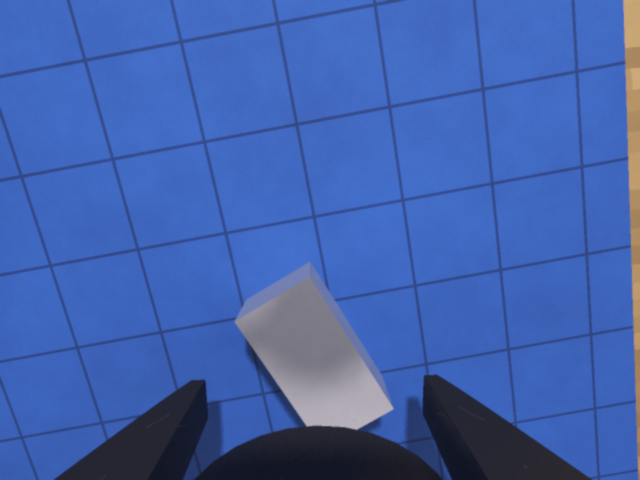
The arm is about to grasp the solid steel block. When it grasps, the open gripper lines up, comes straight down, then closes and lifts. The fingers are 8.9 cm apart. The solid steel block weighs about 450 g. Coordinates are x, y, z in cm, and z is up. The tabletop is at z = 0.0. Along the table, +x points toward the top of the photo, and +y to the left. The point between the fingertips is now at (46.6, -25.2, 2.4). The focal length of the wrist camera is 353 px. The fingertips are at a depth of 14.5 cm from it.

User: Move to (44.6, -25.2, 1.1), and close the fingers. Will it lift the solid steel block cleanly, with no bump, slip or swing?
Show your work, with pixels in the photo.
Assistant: Open fingertips: (217, 420) and (411, 415)
Their height above the table: 1.1 cm
Way in: clear.
The fingers overlap it by 1.5 cm from their tips.
They meet a corner or a slope.
That's too steep for friction to hold.
Answer: No.

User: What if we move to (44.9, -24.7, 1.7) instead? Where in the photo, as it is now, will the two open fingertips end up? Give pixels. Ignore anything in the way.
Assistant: (201, 423) and (403, 418)

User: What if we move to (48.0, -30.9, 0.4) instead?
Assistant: (341, 342) and (531, 338)
